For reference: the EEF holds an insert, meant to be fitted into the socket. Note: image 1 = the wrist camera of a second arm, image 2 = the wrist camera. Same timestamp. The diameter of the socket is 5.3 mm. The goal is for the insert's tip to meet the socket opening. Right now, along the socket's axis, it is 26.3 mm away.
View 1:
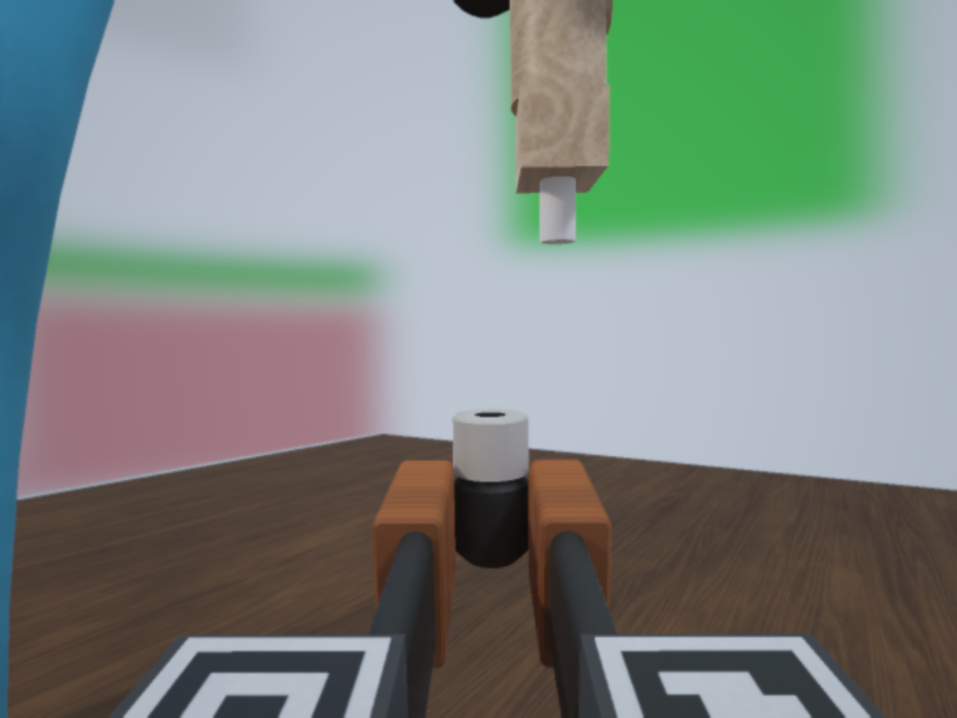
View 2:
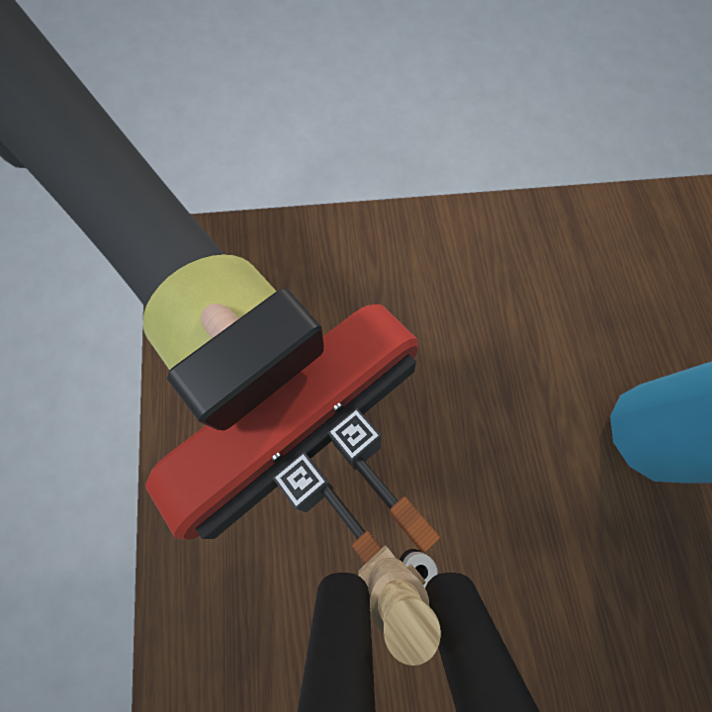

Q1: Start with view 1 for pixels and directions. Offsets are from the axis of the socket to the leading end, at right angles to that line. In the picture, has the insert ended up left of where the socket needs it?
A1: No

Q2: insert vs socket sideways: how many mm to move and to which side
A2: 10 mm, left

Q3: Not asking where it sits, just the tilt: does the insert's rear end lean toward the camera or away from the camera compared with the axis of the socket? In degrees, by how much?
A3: 0°

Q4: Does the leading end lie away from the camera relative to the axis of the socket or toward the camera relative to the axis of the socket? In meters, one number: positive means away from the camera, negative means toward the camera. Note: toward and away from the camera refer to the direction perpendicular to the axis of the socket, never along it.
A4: -0.011

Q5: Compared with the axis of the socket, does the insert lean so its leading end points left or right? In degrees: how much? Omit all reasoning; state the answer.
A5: 0°
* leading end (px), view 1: (557, 242)
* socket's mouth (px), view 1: (490, 414)
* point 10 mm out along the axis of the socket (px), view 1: (489, 354)
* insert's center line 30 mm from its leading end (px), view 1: (557, 18)
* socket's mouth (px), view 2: (421, 572)
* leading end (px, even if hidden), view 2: (385, 573)
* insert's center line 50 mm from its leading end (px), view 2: (401, 609)
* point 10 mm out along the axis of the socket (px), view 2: (425, 576)
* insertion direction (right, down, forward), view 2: [0.00, 0.35, 0.94]
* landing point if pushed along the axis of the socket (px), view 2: (380, 563)
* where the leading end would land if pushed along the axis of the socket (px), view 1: (558, 428)
